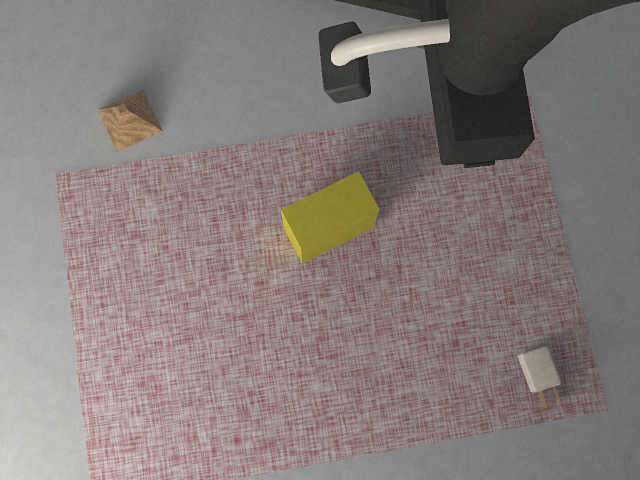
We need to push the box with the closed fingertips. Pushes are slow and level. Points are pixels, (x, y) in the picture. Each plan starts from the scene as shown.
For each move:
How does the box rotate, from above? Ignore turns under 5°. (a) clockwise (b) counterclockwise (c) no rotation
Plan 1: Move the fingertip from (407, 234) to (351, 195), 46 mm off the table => b
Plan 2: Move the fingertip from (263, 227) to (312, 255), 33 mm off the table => b
